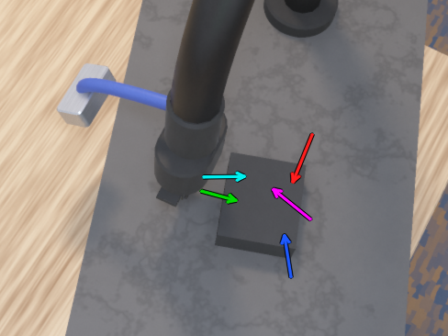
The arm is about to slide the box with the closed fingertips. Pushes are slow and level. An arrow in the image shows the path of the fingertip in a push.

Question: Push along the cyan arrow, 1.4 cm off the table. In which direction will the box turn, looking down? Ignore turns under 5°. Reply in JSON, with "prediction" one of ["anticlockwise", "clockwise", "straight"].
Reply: {"prediction": "clockwise"}
